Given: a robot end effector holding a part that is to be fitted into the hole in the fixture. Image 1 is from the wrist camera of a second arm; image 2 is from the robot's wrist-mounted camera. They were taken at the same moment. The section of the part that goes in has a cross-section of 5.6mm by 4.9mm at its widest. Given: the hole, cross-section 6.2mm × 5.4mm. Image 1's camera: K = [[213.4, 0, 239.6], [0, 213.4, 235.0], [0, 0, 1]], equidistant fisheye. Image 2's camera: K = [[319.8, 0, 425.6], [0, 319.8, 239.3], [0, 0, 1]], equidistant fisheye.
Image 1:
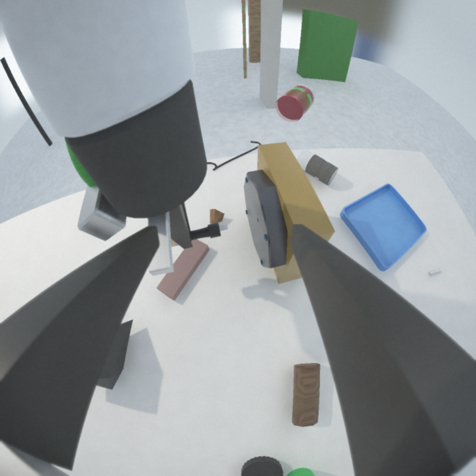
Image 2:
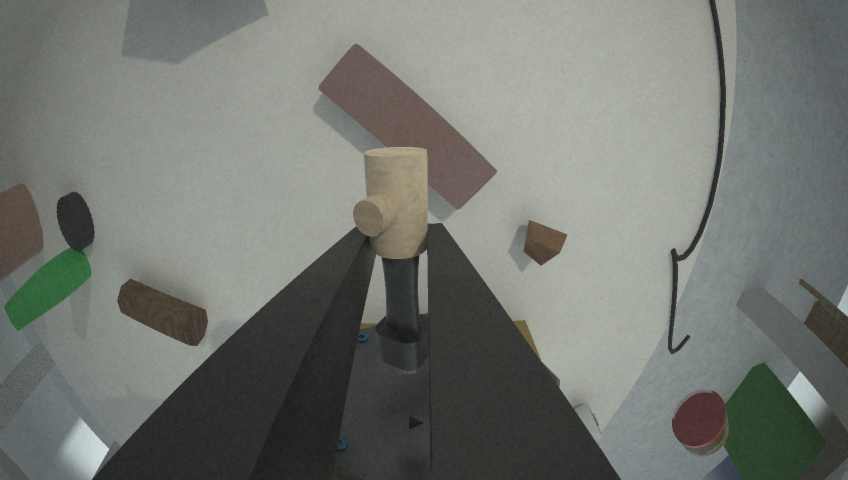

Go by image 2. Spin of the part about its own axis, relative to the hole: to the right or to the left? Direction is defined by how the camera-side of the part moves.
Left
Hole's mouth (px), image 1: (257, 220)
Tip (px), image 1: (227, 227)
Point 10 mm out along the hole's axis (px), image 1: (247, 222)
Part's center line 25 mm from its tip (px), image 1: (200, 233)
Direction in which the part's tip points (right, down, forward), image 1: [0.97, -0.21, 0.08]
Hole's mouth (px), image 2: (414, 422)
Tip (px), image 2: (406, 369)
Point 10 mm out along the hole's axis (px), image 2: (413, 406)
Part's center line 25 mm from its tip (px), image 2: (402, 300)
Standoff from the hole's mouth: 28.5 mm
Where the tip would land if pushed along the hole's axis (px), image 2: (410, 422)
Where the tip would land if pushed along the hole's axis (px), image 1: (258, 221)
